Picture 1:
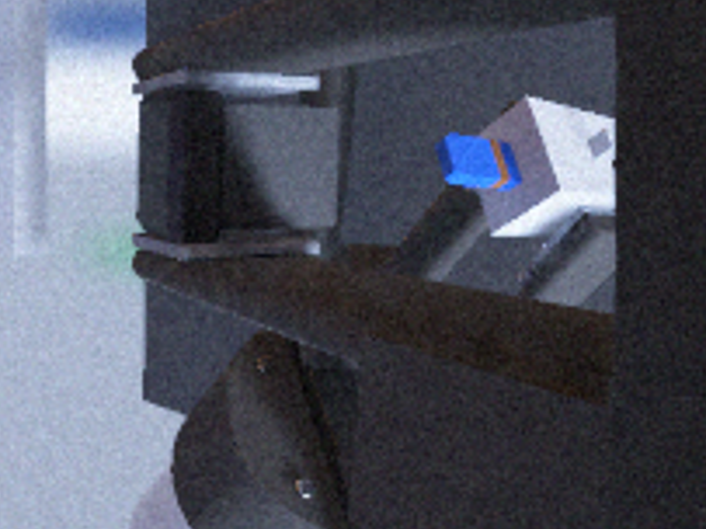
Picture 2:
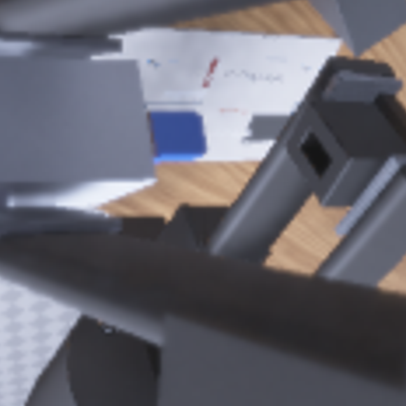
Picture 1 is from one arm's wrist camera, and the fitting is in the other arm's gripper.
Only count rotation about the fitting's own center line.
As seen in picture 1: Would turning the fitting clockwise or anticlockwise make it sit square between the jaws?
Anticlockwise
